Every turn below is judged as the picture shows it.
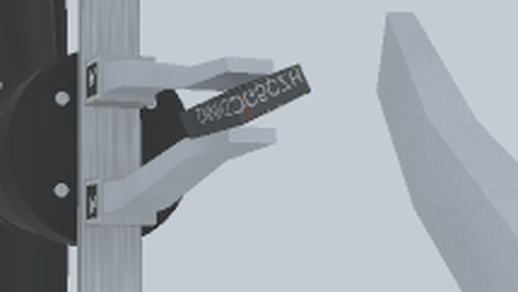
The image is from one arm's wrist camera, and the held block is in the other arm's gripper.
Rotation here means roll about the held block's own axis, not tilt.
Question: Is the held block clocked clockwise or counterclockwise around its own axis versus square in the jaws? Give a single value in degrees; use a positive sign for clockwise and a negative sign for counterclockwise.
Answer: -25
